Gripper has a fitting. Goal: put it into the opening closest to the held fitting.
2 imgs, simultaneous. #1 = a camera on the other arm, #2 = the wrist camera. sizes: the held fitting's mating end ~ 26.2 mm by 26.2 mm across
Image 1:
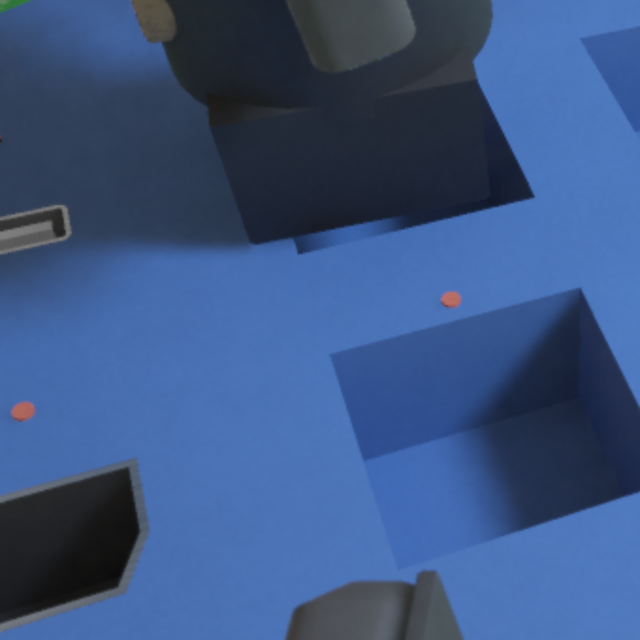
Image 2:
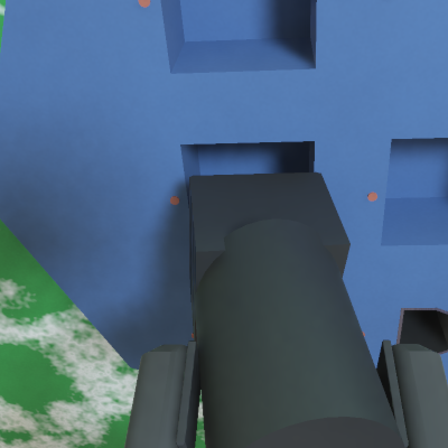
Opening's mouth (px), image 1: (389,150)
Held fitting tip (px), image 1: (357,135)
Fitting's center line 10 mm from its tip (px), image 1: (345,80)
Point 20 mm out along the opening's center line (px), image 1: (376,13)
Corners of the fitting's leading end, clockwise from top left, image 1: (236,74), (445,38), (484,199), (258,244)
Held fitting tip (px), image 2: (250,221)
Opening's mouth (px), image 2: (250,198)
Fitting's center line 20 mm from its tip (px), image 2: (266,293)
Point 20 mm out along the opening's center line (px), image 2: (246,260)
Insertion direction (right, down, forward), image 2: [0.04, -0.54, 0.84]
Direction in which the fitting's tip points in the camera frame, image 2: [-0.14, -0.60, 0.79]
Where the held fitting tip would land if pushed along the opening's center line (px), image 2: (251,211)
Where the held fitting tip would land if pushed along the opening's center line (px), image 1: (360,157)
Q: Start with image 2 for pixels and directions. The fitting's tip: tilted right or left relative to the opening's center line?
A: Left
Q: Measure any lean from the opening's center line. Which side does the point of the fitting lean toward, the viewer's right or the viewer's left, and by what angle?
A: The viewer's left, 11°
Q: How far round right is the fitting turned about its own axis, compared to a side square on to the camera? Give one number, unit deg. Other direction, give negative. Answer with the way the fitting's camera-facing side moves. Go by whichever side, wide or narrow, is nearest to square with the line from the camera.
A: 13
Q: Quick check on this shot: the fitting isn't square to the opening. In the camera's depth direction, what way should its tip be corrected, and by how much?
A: Away from the camera, 4°
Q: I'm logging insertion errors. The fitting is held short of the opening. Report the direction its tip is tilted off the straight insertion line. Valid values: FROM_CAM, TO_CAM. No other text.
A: TO_CAM
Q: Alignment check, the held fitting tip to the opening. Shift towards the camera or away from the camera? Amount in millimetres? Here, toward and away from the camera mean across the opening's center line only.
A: 3.5 mm towards
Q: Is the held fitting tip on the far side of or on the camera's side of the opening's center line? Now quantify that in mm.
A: 3.5 mm to the far side
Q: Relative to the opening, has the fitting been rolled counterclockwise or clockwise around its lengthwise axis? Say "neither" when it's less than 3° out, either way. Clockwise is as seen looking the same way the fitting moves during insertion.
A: Clockwise
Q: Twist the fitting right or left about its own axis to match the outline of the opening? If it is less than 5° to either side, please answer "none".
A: Left
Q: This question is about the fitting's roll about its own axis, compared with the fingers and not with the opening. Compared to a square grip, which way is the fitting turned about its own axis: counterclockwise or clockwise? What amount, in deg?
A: 7° clockwise
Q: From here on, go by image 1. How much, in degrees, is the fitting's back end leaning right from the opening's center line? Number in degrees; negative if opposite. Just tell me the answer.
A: -3
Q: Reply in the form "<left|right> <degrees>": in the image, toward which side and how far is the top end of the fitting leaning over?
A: left 3
